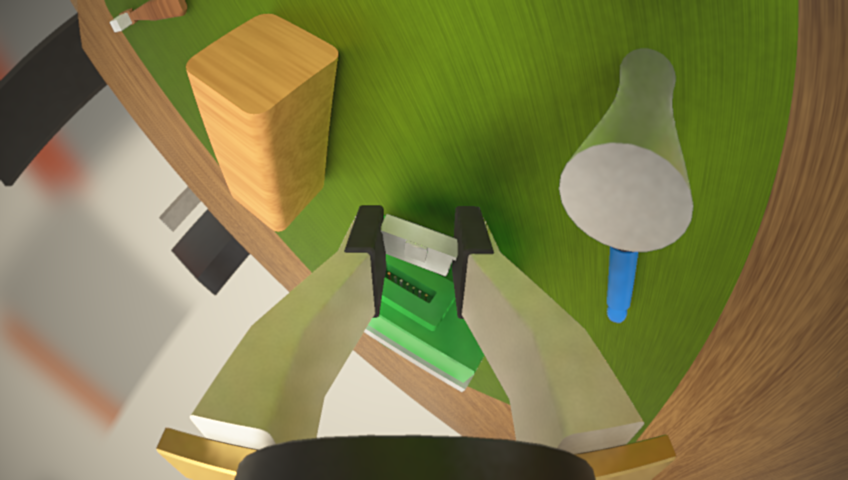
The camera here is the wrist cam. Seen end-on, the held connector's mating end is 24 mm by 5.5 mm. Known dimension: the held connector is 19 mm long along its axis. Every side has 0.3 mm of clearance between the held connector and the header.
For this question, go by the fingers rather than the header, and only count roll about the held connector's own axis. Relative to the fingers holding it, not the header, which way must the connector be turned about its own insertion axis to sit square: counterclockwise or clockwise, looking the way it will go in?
Counterclockwise

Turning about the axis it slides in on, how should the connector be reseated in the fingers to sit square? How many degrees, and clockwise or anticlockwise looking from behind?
20 degrees anticlockwise

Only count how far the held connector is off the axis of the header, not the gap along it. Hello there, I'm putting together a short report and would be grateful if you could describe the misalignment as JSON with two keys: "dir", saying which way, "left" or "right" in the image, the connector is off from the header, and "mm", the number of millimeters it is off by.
{"dir": "right", "mm": 3.5}

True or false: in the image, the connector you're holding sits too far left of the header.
False

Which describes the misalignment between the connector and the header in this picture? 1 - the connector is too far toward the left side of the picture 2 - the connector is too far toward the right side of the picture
2

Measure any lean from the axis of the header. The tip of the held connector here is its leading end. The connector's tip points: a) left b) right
a

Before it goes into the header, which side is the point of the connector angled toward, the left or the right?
It's angled toward the left.

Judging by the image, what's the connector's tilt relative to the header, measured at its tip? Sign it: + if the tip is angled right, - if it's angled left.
-2°

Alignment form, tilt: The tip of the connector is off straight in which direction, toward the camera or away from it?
The tip is off straight by 5° away from the camera.

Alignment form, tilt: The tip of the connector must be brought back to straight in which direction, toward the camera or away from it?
The tip must be brought back 5° toward the camera.

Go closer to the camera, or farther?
Closer.

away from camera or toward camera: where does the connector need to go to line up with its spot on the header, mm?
toward camera, 2.2 mm

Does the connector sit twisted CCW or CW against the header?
It sits twisted 12° CCW.

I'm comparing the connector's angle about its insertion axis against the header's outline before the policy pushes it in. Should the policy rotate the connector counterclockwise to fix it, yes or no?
No.

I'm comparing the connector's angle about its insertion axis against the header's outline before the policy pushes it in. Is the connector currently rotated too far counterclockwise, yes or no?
Yes.
